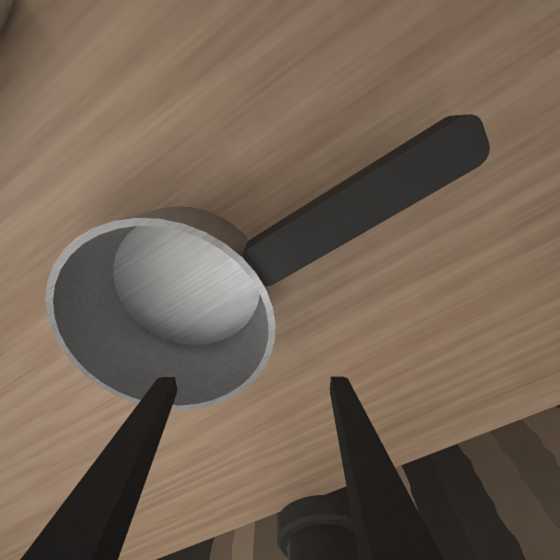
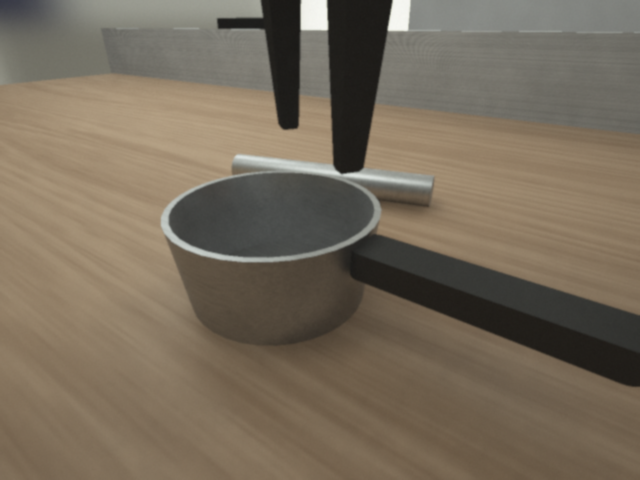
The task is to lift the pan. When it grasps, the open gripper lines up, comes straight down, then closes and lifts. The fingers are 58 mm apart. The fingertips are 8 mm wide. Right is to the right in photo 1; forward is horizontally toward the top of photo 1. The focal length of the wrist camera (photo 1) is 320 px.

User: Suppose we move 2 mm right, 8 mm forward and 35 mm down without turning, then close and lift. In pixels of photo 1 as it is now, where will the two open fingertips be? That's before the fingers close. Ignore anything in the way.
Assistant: [200, 316] and [325, 316]

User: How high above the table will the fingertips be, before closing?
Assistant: 62 mm

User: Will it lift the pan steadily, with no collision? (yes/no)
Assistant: no
